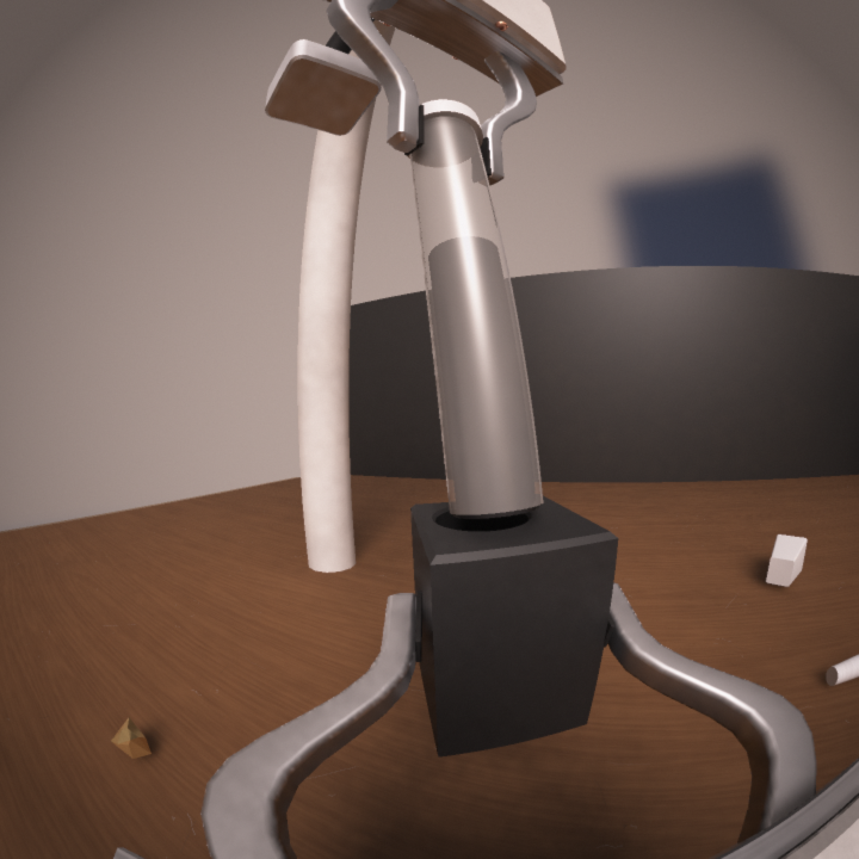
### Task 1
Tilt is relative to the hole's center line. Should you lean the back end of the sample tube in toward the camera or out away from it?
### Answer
toward
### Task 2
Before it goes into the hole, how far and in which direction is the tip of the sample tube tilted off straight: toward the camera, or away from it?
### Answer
9° toward the camera
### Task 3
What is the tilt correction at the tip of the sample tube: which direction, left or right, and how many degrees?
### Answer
Left, 5°
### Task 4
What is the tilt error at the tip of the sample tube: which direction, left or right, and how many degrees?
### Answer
Right, 5°
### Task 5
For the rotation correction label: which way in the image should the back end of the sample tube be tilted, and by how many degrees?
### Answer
Right, 5°
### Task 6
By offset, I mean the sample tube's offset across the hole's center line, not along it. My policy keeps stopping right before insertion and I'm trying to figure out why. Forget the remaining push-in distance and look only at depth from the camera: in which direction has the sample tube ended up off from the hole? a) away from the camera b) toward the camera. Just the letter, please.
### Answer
b
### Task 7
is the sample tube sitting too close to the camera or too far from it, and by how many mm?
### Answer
too close to the camera, 4 mm
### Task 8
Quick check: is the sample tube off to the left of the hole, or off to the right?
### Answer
It's off to the right.
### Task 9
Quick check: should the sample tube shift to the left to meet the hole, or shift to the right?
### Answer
It should shift to the left.
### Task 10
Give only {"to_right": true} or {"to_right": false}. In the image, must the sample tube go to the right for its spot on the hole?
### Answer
{"to_right": false}
